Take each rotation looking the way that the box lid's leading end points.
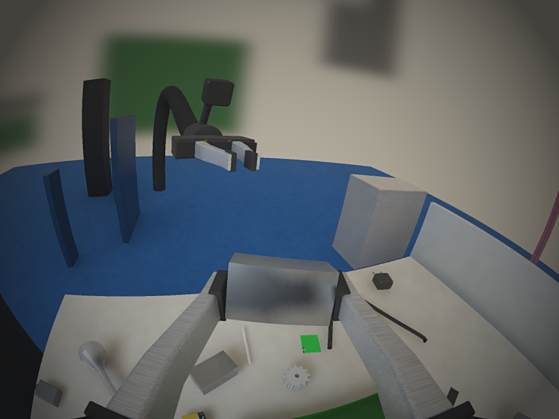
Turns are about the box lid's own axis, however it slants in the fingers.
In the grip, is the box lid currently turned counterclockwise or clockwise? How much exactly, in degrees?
Clockwise, 7°
